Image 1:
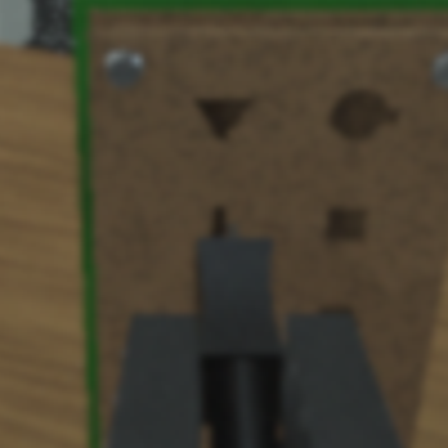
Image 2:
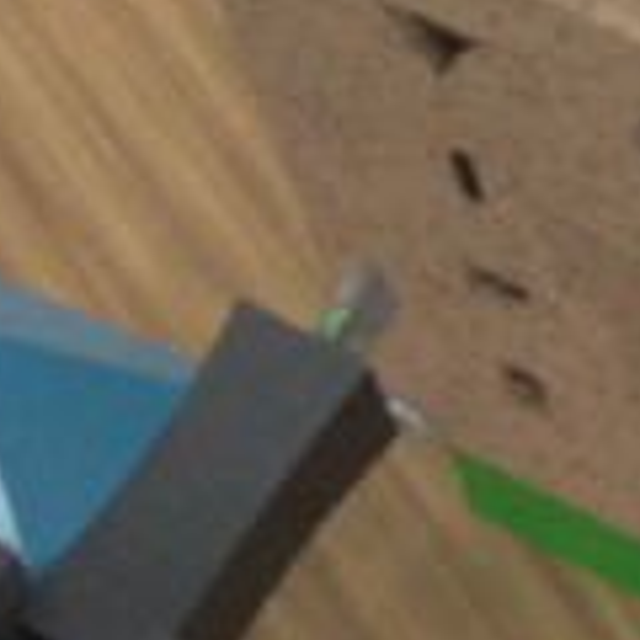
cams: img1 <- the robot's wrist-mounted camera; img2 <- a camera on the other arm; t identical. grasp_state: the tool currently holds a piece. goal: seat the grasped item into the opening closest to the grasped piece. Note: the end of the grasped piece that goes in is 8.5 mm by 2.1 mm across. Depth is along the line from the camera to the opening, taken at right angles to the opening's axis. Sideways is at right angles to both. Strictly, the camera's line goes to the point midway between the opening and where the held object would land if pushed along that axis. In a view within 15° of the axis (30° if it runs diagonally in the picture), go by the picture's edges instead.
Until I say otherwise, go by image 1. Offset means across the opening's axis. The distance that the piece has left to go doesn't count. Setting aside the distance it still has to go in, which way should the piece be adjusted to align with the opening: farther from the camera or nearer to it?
Farther
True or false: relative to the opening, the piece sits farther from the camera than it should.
False
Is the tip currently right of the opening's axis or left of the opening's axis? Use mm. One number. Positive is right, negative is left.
1.9
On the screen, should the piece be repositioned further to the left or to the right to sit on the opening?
It should be repositioned further to the left.
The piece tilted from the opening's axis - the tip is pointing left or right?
Right
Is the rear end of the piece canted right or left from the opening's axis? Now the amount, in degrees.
2 degrees left
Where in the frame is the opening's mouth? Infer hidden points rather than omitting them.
[218, 227]
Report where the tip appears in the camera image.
[231, 243]
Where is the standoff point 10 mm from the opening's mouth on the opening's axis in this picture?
[222, 258]
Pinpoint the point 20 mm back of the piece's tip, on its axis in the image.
[236, 317]
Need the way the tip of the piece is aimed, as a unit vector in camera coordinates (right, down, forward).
[0.00, -0.62, 0.79]
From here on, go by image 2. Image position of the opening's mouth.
[467, 176]
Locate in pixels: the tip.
[381, 284]
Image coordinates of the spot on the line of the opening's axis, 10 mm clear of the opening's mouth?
[402, 273]
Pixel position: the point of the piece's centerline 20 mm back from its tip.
[232, 492]
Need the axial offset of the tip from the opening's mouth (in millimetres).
13.5
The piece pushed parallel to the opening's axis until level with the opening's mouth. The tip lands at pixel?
[470, 151]
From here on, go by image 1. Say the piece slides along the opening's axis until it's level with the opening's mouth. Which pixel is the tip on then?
[226, 201]
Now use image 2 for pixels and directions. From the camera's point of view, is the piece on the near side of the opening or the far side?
The near side.
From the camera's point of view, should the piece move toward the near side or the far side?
Toward the far side.
